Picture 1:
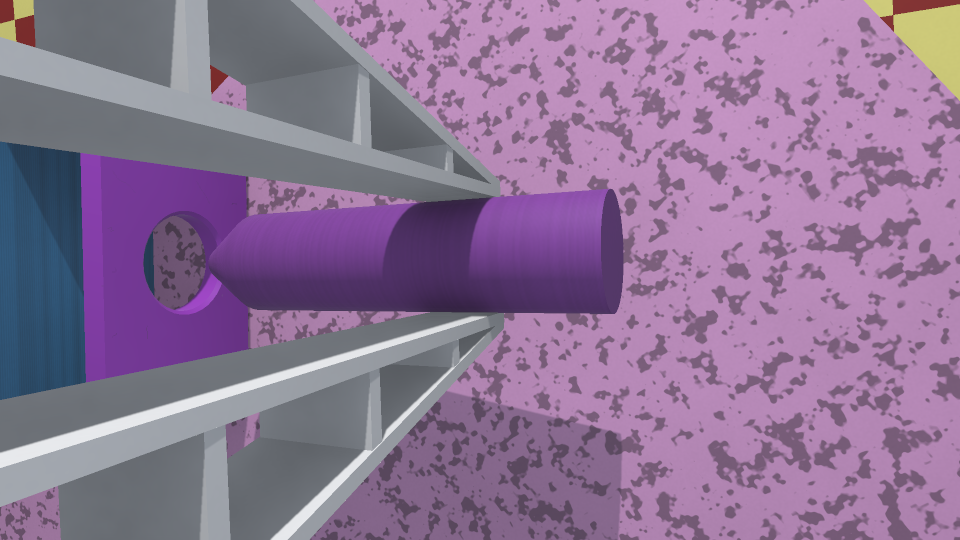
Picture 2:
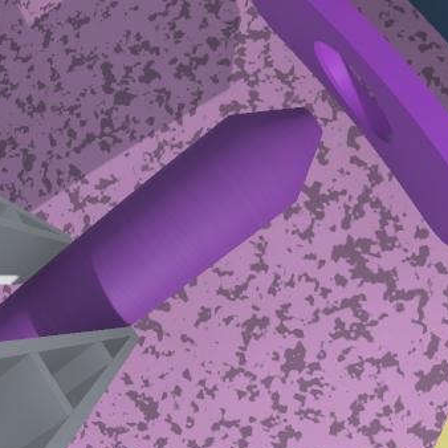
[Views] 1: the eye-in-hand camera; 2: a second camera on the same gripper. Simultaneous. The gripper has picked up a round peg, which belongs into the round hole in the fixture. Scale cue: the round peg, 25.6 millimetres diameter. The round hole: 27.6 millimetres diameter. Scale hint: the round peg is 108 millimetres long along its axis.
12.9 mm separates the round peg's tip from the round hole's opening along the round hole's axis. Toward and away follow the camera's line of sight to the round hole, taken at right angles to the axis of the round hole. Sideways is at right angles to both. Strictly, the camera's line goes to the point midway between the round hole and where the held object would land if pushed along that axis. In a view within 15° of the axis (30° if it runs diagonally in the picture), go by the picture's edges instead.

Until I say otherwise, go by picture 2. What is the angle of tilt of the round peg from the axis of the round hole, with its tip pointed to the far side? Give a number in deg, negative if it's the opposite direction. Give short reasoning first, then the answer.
If it were straight, the round peg would be seen about 82° from end-on
It's seen about 77° from end-on
Its back end leans 82 - 77 = 5° to the near side, so its tip points to the far side
So: 5
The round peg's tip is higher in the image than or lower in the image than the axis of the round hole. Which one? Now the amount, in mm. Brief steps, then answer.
Tip at [312, 120], round hole at [353, 92]
Gap along the axis ≈ 12.9 mm
Pushed straight in, it lands at [353, 89]
Its miss has a component of 2.0 px toward the top of the picture
Scale that way ≈ 4.27 px/mm
Offset = 2.0 / 4.27 = 0.5 mm
So: higher, 0.5 mm
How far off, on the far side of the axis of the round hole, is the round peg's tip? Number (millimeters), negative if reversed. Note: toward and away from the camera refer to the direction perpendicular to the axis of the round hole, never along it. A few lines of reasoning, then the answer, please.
Picture 2: tip at [312, 120], round hole at [353, 92]
Picture 1: tip at [220, 263], round hole at [187, 262]
Let g be the gap along the axis, d the offset away from picture 2's camera, and s the offset downward in picture 2
s ≈ -0.5 mm
In picture 2 it looks 12.2 mm out along the axis: 0.97 g + 0.23 d = 12.2
In picture 1 it looks 8.0 mm out along the axis: 0.71 g + 0.68 d + 0.15 s = 8.0
Solving: g = 13.0 mm, d = -1.7 mm
So: -1.7
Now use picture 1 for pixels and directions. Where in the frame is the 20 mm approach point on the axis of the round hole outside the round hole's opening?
[245, 263]
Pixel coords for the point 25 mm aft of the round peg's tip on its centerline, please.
[291, 261]
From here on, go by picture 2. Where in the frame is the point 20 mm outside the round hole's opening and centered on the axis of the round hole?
[290, 139]
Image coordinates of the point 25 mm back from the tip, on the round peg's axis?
[231, 182]
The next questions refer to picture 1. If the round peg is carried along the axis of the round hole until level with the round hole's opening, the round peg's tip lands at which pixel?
[182, 263]
